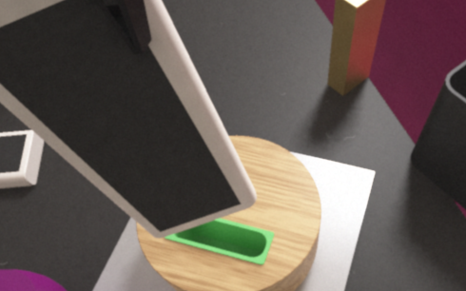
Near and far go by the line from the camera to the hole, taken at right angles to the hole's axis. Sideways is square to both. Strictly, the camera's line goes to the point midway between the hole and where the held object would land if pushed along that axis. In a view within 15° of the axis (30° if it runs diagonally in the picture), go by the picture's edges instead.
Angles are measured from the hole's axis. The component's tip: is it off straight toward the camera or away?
Toward, by 9°.

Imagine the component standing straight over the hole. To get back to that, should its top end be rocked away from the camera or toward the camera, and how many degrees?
Toward the camera, 9 degrees.

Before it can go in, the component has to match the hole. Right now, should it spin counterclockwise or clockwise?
clockwise

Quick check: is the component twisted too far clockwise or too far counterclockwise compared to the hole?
counterclockwise

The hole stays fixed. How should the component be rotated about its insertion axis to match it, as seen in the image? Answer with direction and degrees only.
clockwise 31 degrees

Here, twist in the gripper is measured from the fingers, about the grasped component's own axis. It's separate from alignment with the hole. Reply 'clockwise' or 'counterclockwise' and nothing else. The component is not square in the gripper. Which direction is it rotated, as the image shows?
counterclockwise

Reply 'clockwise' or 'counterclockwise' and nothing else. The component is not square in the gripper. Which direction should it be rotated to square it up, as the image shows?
clockwise

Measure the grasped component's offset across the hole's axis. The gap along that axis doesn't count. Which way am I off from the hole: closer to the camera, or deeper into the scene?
Closer to the camera.

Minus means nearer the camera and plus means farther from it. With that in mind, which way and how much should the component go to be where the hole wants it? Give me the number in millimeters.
+5.0 mm

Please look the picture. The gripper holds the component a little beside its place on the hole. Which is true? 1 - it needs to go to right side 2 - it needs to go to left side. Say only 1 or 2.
1

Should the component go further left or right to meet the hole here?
right

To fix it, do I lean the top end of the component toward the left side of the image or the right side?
Right side
